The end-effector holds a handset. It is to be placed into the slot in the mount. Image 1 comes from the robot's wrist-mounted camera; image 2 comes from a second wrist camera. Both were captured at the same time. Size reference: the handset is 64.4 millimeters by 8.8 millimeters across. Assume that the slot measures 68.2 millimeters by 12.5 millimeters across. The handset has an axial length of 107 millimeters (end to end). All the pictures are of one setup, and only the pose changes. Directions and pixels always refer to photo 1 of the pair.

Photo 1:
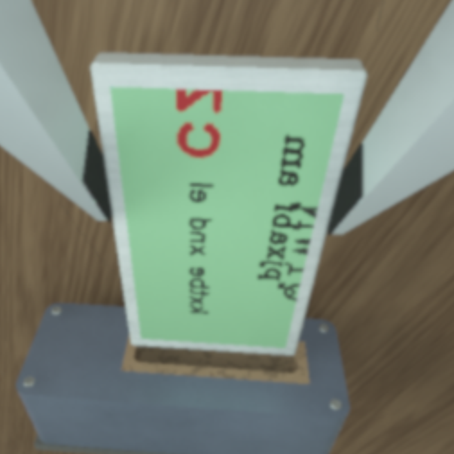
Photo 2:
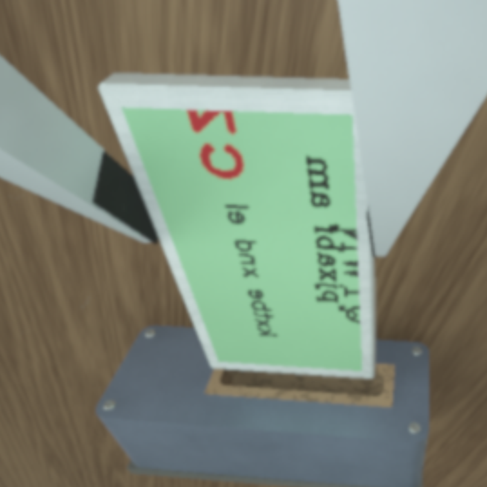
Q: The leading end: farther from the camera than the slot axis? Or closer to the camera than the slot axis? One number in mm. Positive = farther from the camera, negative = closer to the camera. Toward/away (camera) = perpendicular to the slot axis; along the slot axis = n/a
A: -2.8

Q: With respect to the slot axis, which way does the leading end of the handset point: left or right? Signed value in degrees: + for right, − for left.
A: 0

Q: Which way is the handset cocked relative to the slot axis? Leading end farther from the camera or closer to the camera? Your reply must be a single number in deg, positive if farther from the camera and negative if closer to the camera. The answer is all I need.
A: 0

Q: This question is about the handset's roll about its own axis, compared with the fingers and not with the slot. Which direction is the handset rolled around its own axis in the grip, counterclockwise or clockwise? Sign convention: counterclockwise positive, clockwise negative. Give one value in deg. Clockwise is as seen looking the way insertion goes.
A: 0

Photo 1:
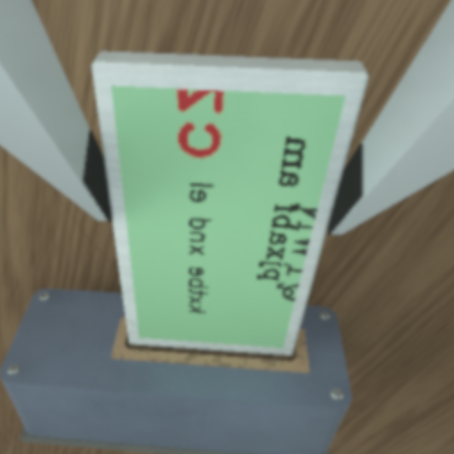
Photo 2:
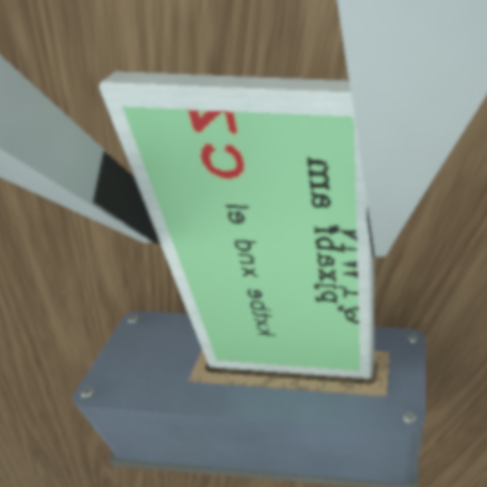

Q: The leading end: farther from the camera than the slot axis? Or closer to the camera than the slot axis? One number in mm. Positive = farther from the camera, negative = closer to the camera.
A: 0.0

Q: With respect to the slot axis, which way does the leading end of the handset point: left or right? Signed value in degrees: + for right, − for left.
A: 0

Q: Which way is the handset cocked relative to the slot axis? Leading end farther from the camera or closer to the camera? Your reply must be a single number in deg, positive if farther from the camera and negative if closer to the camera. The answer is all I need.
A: 0

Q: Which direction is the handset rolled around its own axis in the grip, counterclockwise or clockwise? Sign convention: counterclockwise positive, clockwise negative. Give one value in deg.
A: 0
